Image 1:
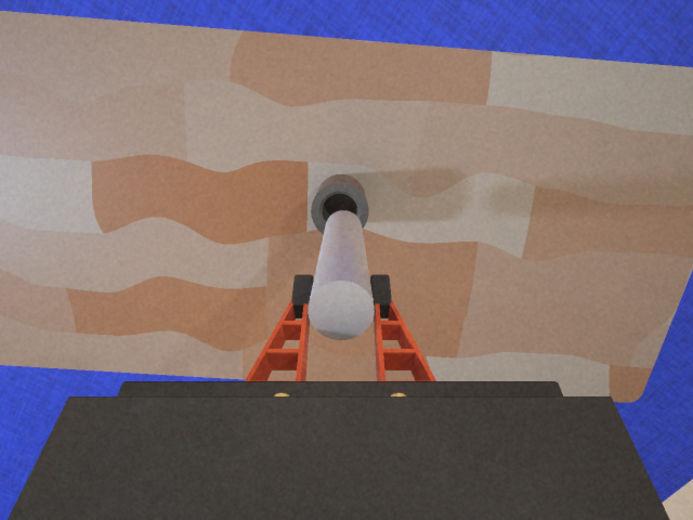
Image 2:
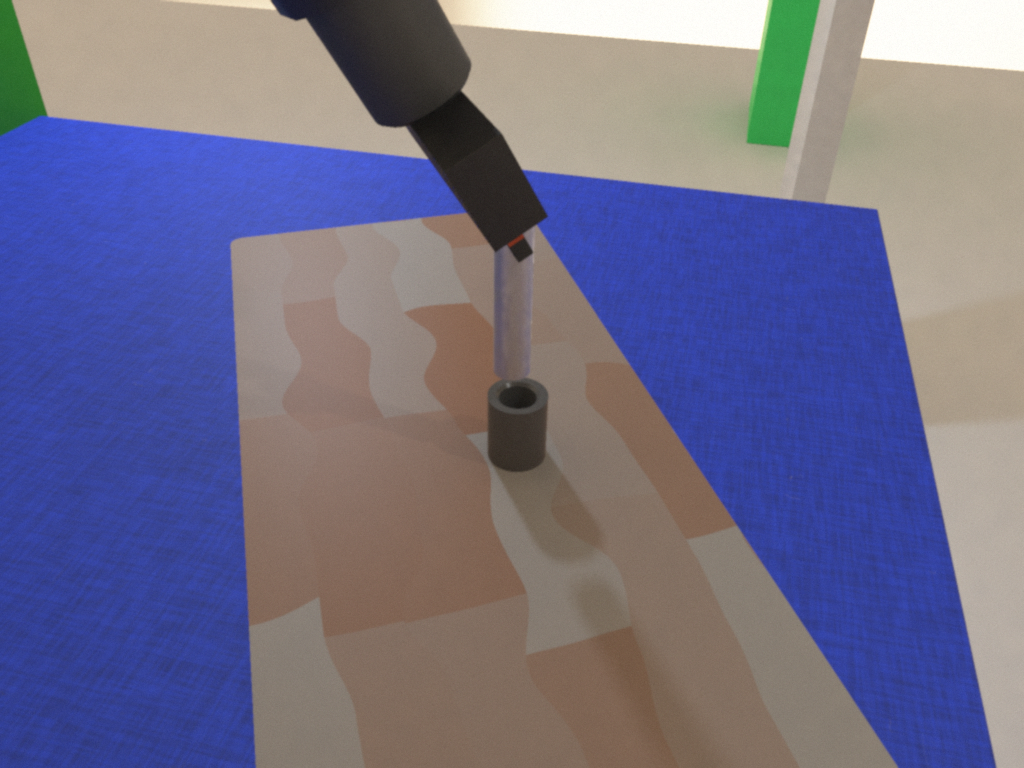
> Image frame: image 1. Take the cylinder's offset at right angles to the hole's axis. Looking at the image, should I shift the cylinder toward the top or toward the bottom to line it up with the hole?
Shift it toward the top of the image.

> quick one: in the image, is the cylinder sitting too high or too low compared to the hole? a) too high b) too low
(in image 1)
b

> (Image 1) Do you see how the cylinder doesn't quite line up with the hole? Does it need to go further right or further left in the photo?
It needs to go further left.

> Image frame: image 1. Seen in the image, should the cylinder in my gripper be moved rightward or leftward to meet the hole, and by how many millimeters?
Leftward, 2.7 mm
